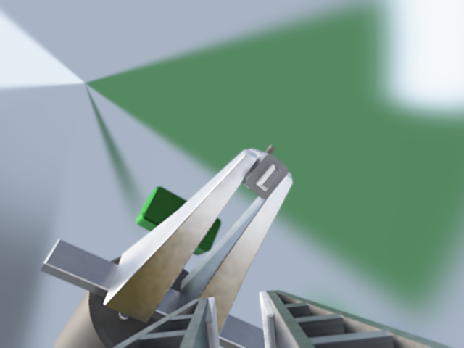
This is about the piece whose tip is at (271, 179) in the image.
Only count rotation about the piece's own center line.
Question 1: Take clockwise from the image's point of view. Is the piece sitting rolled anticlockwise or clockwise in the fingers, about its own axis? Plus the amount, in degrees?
clockwise, 10.7°

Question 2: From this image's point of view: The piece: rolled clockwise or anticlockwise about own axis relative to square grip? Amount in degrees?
clockwise, 10.7°
